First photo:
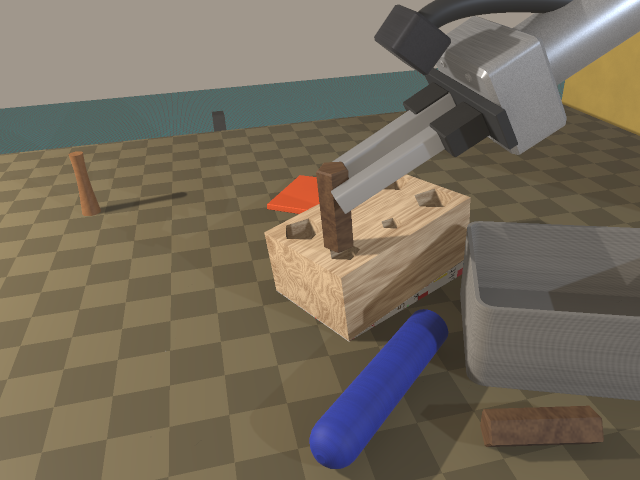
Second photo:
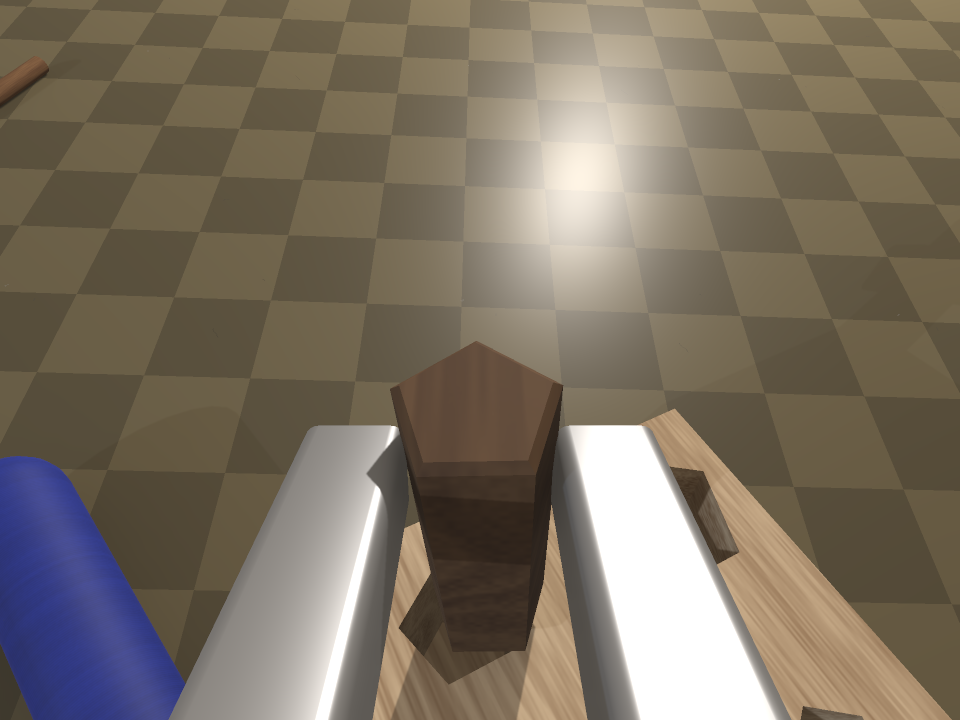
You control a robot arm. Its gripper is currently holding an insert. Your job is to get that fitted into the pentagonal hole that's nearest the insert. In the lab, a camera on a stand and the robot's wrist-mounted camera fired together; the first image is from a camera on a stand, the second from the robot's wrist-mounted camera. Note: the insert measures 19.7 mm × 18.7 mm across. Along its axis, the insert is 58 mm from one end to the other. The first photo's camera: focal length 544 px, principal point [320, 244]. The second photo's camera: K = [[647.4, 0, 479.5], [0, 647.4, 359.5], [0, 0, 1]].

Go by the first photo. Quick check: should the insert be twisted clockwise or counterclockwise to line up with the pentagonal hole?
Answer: counterclockwise

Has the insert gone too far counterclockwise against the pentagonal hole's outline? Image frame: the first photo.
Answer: No

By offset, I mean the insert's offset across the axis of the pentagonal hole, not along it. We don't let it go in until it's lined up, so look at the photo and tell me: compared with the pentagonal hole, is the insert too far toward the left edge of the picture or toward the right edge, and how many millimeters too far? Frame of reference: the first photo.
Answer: Toward the left edge, 2.6 mm

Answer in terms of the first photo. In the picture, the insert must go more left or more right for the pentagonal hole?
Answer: More right

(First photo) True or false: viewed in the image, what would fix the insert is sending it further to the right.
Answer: True

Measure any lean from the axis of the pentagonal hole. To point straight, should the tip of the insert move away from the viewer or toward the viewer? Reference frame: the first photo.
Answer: toward

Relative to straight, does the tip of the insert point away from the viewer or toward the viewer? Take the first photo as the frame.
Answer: away

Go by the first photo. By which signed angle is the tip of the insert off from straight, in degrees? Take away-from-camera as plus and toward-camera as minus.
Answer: +2°

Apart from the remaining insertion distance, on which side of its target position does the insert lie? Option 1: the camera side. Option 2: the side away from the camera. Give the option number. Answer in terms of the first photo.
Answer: 2
